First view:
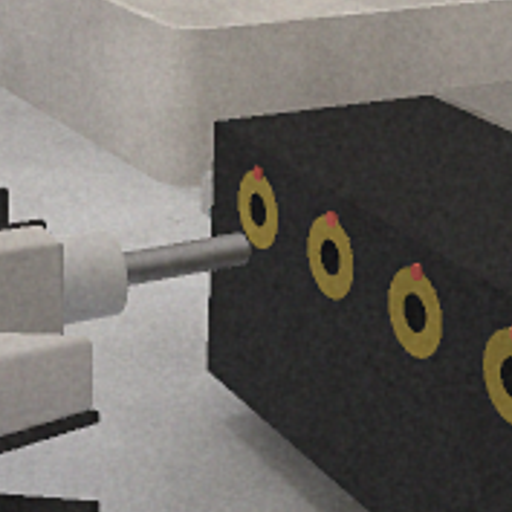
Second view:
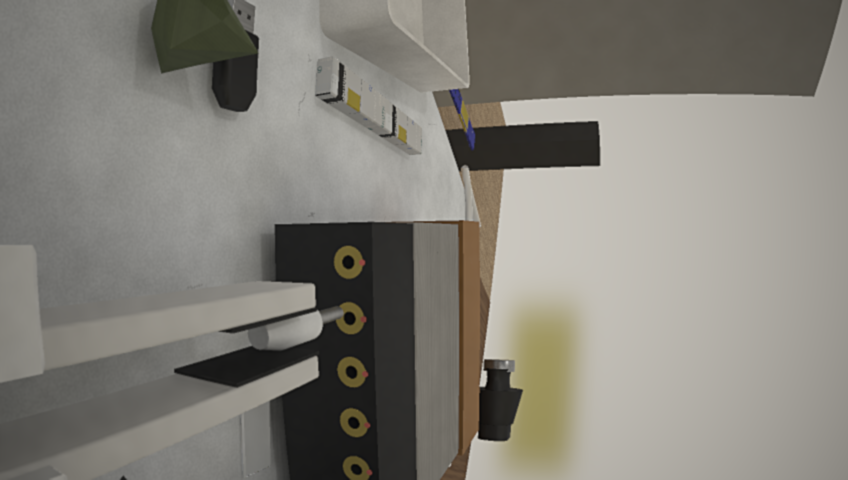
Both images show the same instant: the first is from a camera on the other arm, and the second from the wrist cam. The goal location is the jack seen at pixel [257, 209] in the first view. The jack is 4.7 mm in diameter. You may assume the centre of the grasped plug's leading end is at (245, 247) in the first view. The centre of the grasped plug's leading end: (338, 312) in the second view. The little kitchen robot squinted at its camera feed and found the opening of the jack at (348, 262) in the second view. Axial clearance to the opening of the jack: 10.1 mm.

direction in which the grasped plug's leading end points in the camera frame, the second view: [0.34, 0.00, 0.94]
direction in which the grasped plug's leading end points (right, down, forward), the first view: [0.82, -0.12, 0.56]
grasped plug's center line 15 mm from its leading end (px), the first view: (133, 267)

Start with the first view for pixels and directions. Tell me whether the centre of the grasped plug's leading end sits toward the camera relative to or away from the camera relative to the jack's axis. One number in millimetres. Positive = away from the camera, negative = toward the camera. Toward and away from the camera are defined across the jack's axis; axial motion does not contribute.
-14.3

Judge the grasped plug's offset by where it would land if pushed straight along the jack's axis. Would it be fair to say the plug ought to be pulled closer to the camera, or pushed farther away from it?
pushed

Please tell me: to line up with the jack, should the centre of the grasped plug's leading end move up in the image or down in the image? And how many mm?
4.6 mm up
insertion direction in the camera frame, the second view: [0.34, 0.00, 0.94]
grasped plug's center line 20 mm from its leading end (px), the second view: (302, 322)
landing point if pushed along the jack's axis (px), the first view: (316, 235)
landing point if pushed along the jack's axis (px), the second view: (353, 307)
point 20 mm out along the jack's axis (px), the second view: (315, 266)
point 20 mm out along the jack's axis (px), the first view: (120, 232)

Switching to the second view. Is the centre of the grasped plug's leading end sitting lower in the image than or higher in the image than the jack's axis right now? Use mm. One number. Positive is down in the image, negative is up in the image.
14.9

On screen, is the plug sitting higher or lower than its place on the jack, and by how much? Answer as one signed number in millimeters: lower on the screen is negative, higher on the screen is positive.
-14.9 mm
